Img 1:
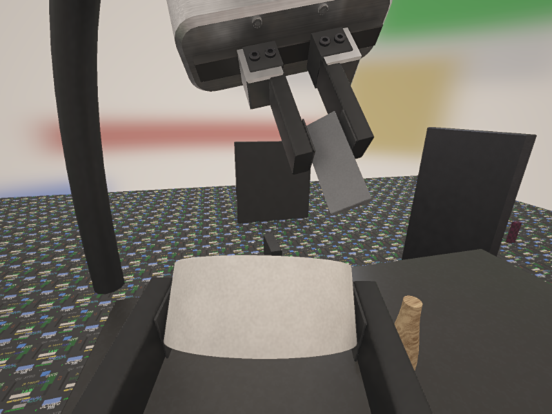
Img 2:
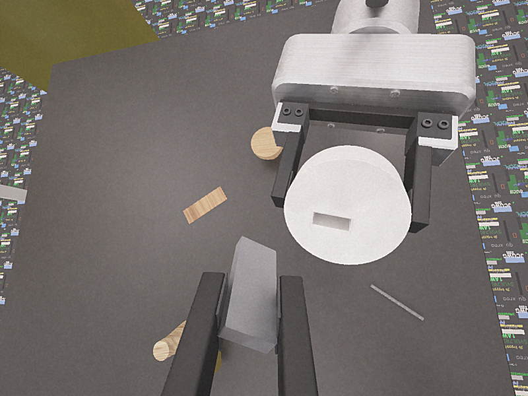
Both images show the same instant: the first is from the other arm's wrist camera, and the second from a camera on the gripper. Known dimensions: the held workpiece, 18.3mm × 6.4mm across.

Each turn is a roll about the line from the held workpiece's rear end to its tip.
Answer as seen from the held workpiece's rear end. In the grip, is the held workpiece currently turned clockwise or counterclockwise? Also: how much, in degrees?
26 degrees clockwise

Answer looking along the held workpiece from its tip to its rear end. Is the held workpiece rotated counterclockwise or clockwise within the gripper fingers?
Counterclockwise

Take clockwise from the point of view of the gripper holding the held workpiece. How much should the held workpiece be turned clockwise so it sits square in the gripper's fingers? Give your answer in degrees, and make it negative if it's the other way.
-26
